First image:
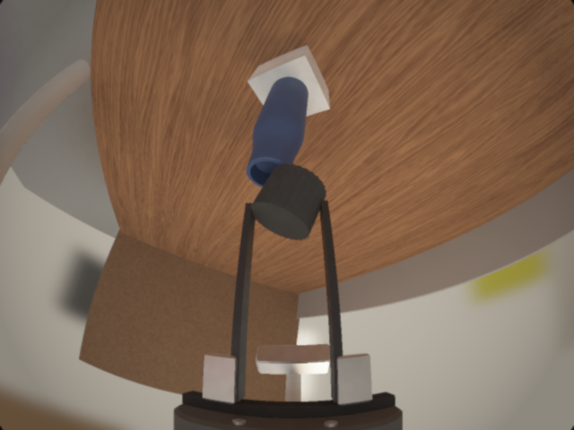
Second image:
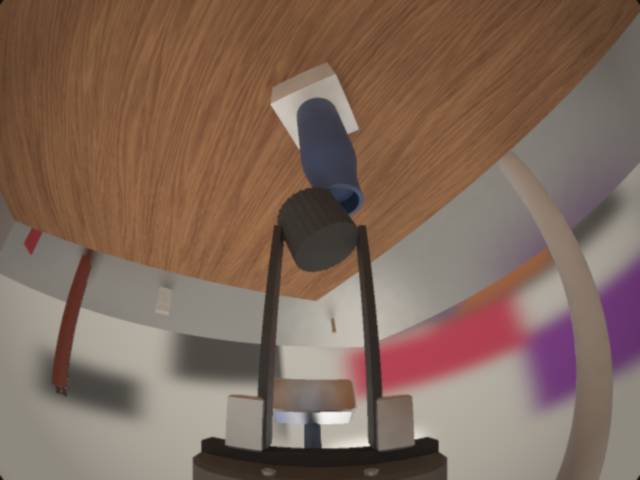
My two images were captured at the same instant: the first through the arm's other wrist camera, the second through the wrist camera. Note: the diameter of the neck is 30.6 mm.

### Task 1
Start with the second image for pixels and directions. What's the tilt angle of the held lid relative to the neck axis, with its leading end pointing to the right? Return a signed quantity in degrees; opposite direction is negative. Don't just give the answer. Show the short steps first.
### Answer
Leading end at (307,213)
20 mm back along its center line: (321,236)
If it were straight, that would be at (310,240)
The difference has a component of 11.5 px to the right
At about 1.85 px/mm, that's 11.5 / 1.85 = 6.2 mm
Its rear end leans asin(6.2 / 20) = 18° that way, so its leading end points to the left
Answer: -18

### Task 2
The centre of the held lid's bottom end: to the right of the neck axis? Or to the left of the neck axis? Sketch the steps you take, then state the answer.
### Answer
Leading end at (307,213), neck at (339,203)
Gap along the axis ≈ 7.0 mm
Pushed straight on, it lands at (306,204)
Its miss has a component of 33.3 px to the left
Scale that way ≈ 1.63 px/mm
Offset = 33.3 / 1.63 = 20.4 mm
Answer: left

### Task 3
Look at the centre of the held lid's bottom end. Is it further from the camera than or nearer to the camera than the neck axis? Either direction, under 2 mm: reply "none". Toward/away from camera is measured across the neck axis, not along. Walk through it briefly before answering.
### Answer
The second image: leading end at (307,213), neck at (339,203)
The first image: leading end at (298,185), neck at (268,174)
Let g be the gap along the axis, d the offset away from the second image's camera, and s the offset to the right in the second image
s ≈ -20.4 mm
In the second image it looks 1.1 mm out along the axis: 0.72 g + 0.69 d + 0.06 s = 1.1
In the first image it looks 2.0 mm out along the axis: 0.73 g - 0.62 d + 0.27 s = 2.0
Solving: g = 7.0 mm, d = -3.9 mm
Answer: nearer
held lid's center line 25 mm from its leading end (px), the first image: (282,216)
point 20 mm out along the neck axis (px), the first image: (262,198)
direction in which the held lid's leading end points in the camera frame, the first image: [0.41, -0.79, 0.45]
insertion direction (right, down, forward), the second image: [-0.12, -0.80, 0.59]
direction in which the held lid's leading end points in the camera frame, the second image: [-0.42, -0.70, 0.58]
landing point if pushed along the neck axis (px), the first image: (299,177)

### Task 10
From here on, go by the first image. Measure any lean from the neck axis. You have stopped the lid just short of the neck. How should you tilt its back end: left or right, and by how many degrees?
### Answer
Right, 17°

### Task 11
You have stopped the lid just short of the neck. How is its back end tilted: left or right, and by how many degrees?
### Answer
Left, 17°
